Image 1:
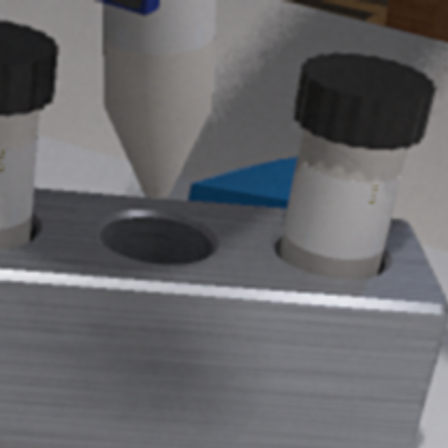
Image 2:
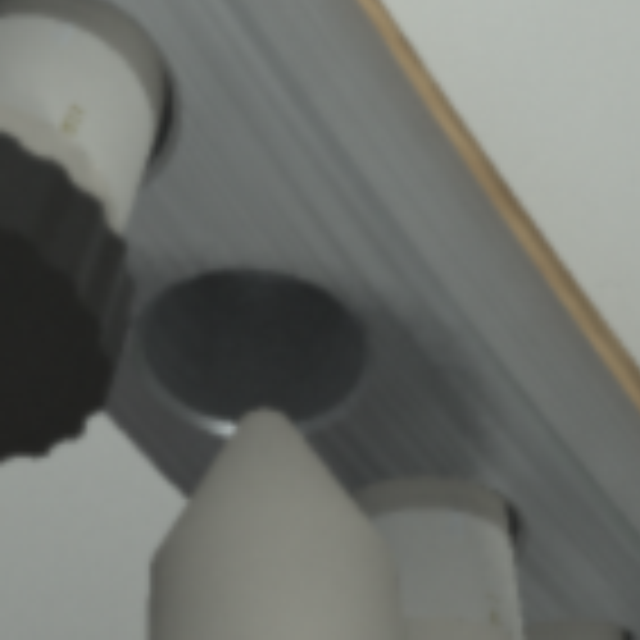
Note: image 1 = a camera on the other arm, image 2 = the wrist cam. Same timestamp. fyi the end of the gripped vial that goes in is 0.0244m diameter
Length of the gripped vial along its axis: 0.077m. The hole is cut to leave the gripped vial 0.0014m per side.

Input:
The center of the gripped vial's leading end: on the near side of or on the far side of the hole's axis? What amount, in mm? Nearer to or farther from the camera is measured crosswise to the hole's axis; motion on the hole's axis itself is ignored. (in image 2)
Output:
Far side, 0.4 mm
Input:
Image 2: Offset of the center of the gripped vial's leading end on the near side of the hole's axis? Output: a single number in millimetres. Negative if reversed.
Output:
-0.4
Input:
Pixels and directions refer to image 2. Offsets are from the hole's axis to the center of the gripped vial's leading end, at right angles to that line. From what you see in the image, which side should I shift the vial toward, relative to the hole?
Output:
The left
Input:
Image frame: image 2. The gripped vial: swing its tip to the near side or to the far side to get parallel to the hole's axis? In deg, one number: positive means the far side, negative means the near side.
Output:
3
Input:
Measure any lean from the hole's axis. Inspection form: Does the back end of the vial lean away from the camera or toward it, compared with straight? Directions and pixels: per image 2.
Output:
The back end leans 3° away from the camera.
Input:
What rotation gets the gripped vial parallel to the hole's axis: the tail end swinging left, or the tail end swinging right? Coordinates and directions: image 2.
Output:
Left
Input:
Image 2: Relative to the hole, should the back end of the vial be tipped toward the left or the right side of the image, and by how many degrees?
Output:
Toward the left side, 7 degrees
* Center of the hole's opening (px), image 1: x=157, y=236
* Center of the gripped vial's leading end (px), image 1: x=156, y=193
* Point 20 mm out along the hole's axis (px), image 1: x=168, y=156
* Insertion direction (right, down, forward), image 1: [-0.11, 0.80, 0.59]
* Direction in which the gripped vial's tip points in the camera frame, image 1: [0.01, 0.77, 0.64]
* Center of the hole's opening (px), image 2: x=252, y=359
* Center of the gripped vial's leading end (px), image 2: x=264, y=426
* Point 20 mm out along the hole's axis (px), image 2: x=237, y=471
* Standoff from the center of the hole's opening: 11.7 mm
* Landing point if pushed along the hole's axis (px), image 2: x=271, y=363
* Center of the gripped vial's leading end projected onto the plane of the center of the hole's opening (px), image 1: x=150, y=238
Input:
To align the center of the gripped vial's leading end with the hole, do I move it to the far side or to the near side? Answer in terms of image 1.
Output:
Far side
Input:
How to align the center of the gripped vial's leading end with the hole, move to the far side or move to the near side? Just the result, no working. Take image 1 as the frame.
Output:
Far side
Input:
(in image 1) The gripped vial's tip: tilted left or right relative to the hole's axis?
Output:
Right
